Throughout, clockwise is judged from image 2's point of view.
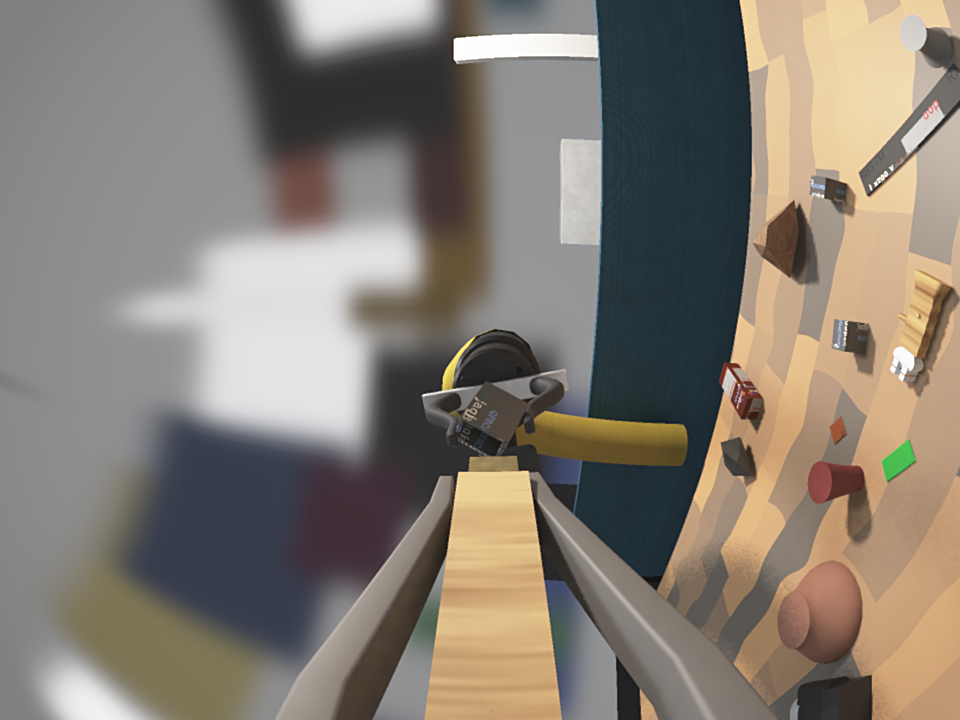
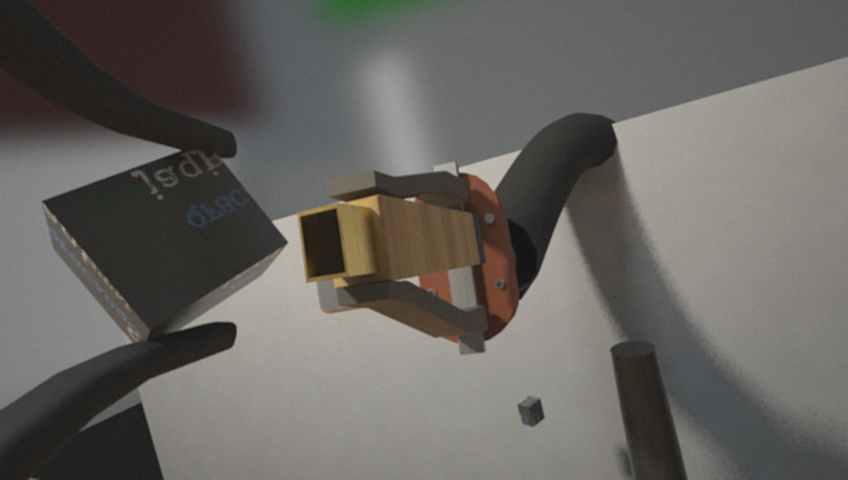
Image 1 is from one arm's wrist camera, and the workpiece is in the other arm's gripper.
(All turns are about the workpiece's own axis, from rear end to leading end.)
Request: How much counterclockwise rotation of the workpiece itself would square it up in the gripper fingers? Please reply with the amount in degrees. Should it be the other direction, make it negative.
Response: -26
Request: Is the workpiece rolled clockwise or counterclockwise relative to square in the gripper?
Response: counterclockwise
